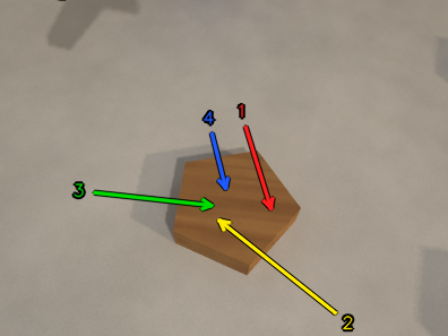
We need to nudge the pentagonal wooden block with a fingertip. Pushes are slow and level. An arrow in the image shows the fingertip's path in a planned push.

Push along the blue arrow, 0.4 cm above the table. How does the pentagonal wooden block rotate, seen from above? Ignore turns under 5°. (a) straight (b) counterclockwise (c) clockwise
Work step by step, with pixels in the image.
The push goes from [212, 133] to [225, 188].
In the image, it goes mostly down.
The center of mass is at [232, 207].
The push's line passes through the center of mass.
Pushing down, through the center of mass, slides it with almost no turn.
Answer: a
